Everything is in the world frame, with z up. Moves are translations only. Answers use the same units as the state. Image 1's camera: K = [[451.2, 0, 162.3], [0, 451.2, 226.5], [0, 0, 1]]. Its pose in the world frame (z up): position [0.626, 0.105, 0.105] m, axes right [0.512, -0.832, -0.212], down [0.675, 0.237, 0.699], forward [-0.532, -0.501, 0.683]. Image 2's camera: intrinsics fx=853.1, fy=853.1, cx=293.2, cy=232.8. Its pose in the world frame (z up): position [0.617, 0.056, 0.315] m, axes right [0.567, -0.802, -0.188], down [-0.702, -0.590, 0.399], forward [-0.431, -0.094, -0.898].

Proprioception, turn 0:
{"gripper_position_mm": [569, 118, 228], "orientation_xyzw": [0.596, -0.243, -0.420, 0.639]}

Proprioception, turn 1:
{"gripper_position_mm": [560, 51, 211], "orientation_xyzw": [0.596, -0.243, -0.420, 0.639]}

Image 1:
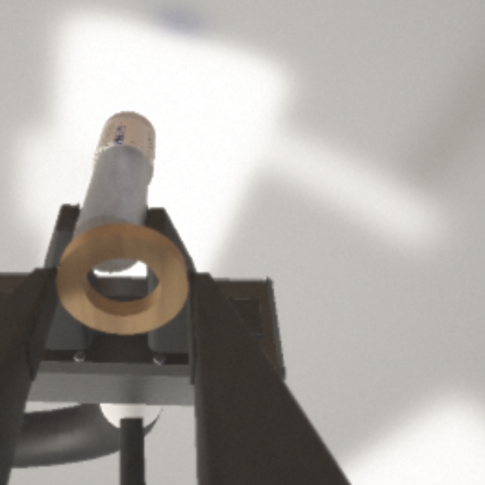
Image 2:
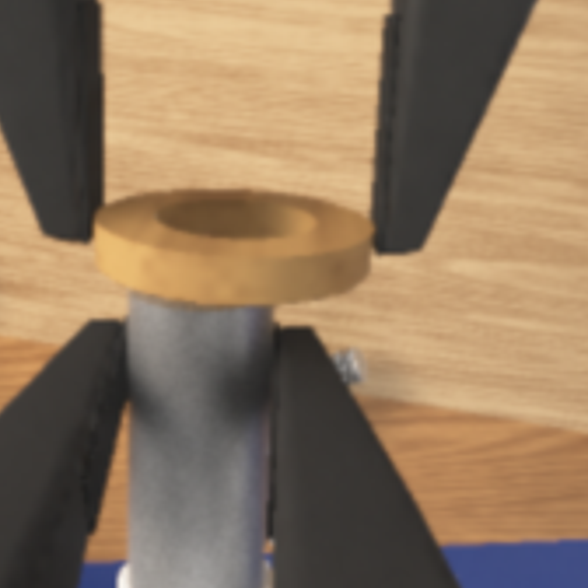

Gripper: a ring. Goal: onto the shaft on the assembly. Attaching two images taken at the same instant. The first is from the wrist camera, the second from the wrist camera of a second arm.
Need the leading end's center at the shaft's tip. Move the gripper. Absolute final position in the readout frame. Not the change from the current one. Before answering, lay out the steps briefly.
Now at [560, 51, 211]
Move by [-9, 1, -4]
x: 560 - 9 = 551
y: 51 + 1 = 52
z: 211 - 4 = 207
Answer: [551, 52, 207]
